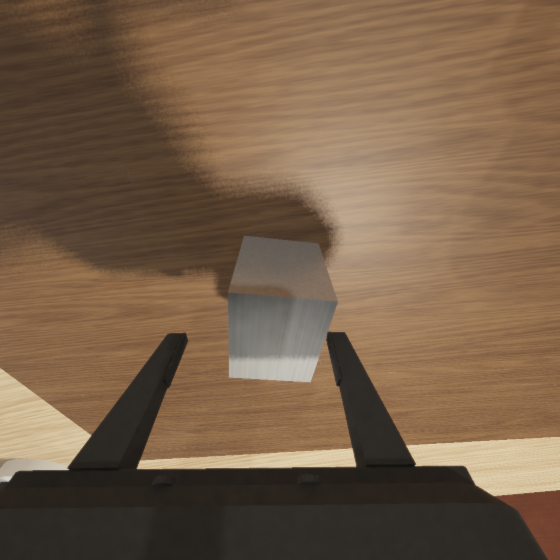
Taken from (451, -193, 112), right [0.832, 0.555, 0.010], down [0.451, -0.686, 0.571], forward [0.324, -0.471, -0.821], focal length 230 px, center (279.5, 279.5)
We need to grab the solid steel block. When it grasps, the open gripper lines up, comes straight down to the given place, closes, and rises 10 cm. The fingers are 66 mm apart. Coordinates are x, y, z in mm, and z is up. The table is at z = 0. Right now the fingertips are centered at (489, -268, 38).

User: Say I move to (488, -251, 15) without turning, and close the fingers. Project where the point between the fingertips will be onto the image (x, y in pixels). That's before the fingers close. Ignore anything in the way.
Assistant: (276, 280)

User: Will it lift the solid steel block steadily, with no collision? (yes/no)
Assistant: yes
